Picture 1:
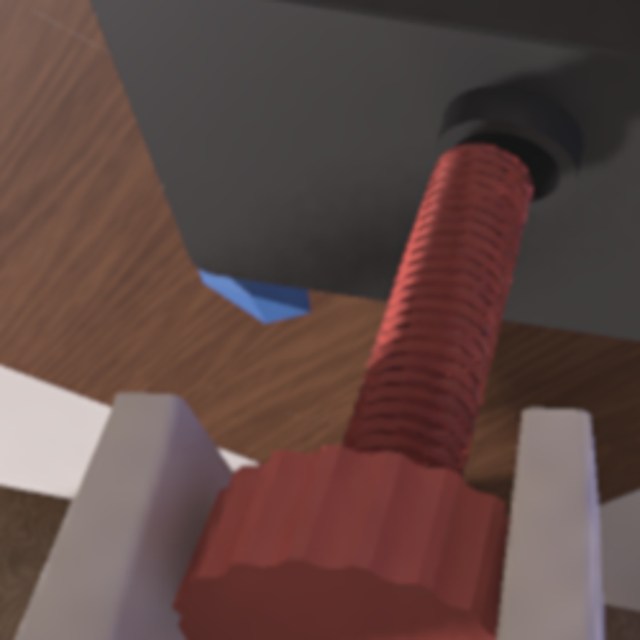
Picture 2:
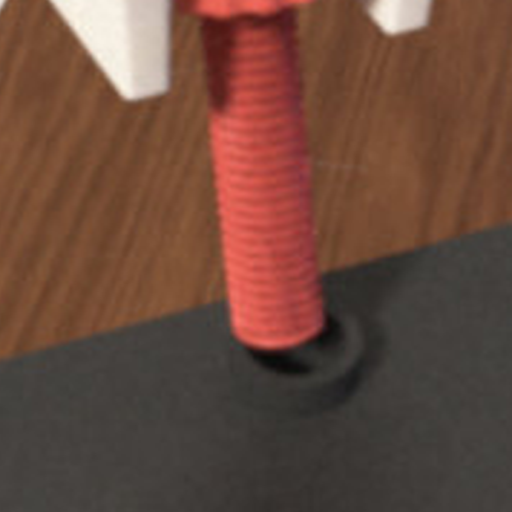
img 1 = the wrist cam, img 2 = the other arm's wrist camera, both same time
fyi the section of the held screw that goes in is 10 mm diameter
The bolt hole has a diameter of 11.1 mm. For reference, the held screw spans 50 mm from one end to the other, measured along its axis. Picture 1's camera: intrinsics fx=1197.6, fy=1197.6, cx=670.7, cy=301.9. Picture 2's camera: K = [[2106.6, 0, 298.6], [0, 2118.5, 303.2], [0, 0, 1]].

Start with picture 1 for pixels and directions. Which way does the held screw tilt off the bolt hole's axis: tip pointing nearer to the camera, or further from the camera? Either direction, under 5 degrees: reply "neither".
further

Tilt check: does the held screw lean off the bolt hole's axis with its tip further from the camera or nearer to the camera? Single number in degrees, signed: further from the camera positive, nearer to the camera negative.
10.7

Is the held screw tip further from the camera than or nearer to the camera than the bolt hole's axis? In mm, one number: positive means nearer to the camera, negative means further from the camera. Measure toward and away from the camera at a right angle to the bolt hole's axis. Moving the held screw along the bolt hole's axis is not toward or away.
0

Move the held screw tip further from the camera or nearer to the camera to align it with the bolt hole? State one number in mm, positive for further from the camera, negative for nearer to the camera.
0
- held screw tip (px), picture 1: [484, 180]
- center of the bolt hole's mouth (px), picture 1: [505, 168]
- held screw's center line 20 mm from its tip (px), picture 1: [440, 330]
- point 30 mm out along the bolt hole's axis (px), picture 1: [443, 437]
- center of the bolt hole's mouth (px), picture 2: [295, 339]
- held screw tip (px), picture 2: [278, 323]
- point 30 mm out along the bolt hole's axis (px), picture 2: [292, 118]
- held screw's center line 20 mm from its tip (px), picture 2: [261, 159]
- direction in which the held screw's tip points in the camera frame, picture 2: [0.08, 0.84, 0.54]
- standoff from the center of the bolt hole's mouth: 2 mm
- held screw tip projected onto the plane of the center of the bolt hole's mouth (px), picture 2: [278, 339]
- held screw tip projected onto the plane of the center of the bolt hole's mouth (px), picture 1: [488, 161]
